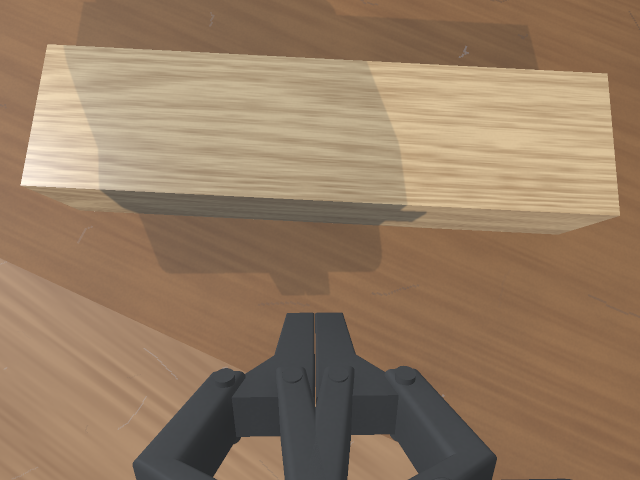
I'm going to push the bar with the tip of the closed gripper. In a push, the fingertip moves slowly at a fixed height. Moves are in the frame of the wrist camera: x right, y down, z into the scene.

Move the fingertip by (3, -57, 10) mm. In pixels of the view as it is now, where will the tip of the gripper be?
(325, 148)

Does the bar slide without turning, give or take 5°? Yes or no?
Yes
